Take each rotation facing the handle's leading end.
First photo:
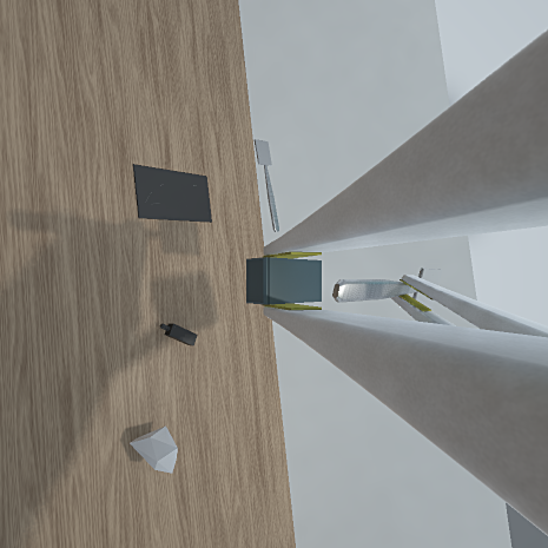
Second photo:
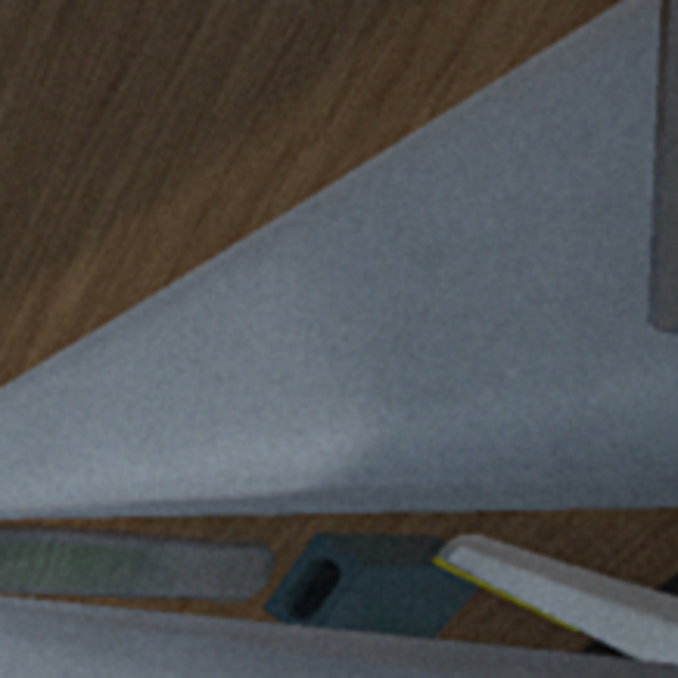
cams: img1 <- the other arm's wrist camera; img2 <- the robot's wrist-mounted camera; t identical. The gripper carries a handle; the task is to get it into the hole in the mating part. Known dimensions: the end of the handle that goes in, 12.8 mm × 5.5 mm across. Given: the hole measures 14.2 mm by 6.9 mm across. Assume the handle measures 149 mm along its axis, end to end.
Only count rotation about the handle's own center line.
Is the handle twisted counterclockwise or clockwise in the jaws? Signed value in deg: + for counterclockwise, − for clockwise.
19.7
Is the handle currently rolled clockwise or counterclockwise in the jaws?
counterclockwise
